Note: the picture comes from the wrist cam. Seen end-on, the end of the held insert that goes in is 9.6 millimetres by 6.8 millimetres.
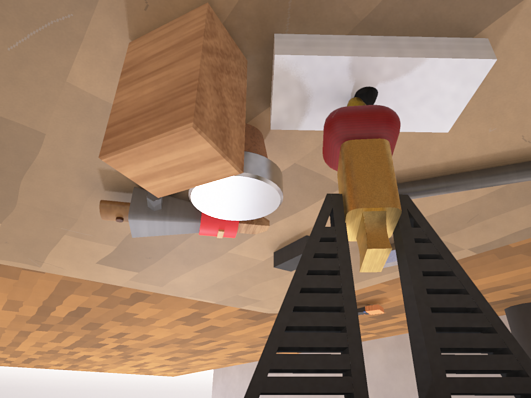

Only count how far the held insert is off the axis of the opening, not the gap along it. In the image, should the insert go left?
No
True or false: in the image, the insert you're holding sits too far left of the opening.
True
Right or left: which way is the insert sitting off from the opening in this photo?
left
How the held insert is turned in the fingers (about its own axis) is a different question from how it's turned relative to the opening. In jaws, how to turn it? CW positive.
+7°
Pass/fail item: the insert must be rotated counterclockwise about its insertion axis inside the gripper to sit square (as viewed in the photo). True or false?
False
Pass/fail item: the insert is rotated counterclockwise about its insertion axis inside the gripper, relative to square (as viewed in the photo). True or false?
True
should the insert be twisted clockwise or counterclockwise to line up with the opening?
clockwise
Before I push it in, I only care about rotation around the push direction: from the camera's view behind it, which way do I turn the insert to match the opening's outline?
Clockwise
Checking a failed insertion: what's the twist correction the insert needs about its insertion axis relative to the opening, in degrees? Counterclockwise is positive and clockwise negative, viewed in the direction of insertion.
-7°
